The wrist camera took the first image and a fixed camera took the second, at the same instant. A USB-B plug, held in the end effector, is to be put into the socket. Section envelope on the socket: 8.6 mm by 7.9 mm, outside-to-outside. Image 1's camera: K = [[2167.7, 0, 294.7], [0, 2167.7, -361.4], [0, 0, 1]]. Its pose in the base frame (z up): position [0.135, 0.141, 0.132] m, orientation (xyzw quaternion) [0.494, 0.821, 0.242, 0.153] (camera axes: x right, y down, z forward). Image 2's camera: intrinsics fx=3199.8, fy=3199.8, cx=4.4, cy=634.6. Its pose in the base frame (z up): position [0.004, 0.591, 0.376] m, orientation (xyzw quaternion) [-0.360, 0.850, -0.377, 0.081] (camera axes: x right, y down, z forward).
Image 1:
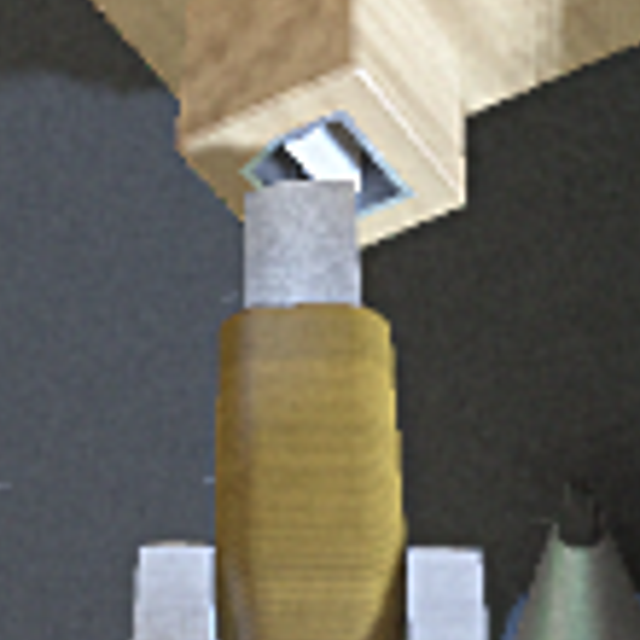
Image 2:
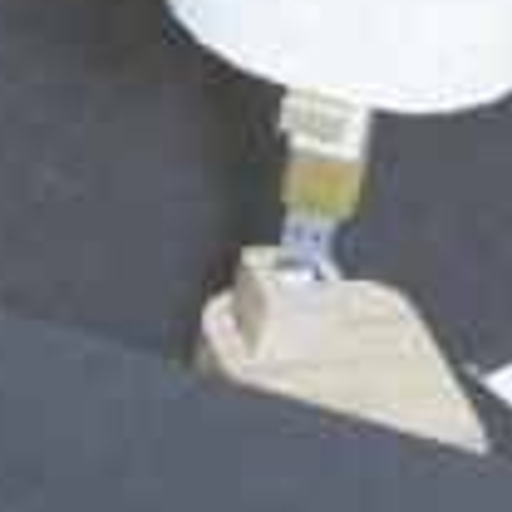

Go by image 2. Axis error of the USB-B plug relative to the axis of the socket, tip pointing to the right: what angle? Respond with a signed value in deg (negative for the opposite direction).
1
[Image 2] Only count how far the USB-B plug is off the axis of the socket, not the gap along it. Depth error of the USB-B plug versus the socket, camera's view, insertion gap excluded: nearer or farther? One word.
farther
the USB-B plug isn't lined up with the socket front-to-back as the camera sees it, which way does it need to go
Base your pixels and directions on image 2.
forward, toward the camera
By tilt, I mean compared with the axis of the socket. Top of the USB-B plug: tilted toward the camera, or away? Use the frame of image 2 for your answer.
Toward
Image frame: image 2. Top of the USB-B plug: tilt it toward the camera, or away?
Away
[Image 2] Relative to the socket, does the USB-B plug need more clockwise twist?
No.
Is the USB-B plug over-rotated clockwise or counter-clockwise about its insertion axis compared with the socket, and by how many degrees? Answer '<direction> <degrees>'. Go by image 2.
clockwise 32
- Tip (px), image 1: [299, 218]
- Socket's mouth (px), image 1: [322, 176]
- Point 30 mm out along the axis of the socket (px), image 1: [322, 570]
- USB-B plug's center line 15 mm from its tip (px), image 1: [304, 408]
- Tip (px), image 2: [305, 248]
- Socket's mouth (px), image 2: [296, 270]
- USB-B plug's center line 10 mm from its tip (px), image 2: [315, 204]
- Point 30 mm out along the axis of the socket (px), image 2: [330, 135]
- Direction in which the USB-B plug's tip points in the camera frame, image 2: [-0.11, 0.68, 0.72]
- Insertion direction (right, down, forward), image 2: [-0.13, 0.70, 0.70]
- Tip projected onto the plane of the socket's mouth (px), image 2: [300, 266]
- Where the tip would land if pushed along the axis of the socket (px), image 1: [299, 170]
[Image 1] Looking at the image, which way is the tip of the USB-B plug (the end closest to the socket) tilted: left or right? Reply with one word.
left
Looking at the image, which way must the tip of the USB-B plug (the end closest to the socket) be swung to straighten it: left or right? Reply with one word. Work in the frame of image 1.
right
